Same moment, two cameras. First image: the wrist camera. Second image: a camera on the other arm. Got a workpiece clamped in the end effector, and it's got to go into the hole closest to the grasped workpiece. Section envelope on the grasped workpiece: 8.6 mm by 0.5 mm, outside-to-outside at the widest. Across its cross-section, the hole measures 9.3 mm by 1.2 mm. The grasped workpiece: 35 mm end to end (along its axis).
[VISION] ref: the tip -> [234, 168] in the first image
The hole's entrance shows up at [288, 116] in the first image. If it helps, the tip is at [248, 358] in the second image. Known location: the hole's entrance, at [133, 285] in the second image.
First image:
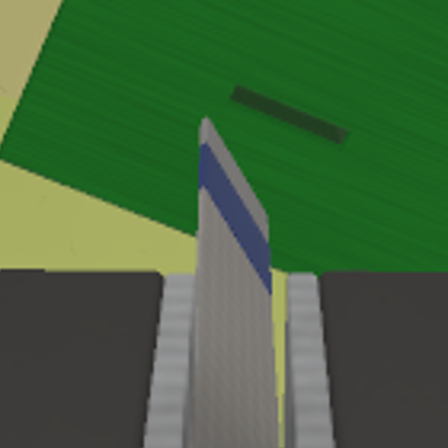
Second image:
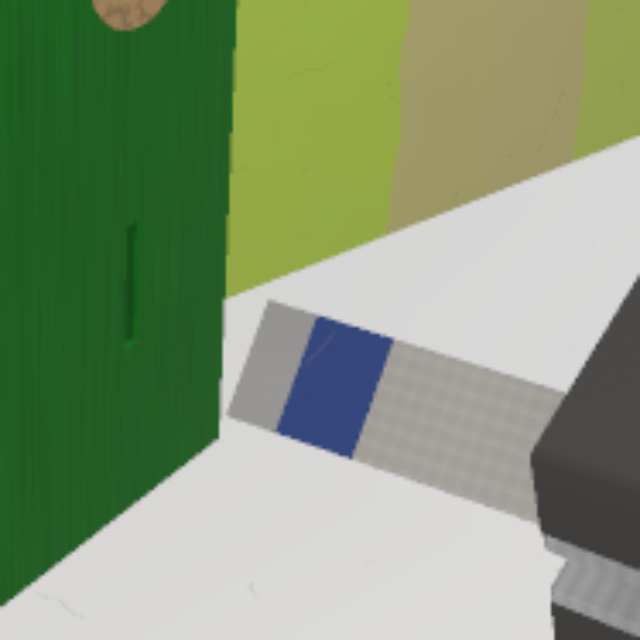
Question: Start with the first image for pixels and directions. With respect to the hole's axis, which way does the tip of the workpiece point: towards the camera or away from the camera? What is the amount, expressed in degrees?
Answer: Towards, 1°
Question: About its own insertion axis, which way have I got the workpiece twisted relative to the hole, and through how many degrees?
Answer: Clockwise, through 38 degrees.
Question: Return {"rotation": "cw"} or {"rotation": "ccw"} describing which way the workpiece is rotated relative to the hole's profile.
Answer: {"rotation": "cw"}
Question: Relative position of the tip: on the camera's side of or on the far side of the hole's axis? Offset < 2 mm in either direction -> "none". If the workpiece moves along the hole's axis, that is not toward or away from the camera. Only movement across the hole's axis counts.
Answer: none
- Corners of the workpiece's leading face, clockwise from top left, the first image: [201, 120], [207, 116], [267, 215], [260, 219]
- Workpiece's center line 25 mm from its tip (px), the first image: [238, 399]
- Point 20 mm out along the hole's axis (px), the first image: [298, 247]
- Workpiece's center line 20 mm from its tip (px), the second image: [507, 443]
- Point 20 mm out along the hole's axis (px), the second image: [379, 373]
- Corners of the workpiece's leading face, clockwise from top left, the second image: [268, 299], [271, 301], [229, 417], [225, 415]
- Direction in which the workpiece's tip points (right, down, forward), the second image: [-0.85, -0.24, 0.47]
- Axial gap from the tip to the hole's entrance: 8.8 mm
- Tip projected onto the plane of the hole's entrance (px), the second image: [146, 320]
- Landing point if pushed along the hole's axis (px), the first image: [236, 118]
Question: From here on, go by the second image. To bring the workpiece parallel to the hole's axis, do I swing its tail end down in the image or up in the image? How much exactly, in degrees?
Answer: Down, 2°
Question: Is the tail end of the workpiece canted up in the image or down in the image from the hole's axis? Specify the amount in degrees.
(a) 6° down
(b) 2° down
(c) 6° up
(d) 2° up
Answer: d
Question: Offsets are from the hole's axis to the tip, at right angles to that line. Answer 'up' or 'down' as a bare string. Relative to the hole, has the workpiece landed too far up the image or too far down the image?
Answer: down
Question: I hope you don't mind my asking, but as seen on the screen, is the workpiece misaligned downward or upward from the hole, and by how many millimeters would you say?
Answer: Downward, 2.0 mm
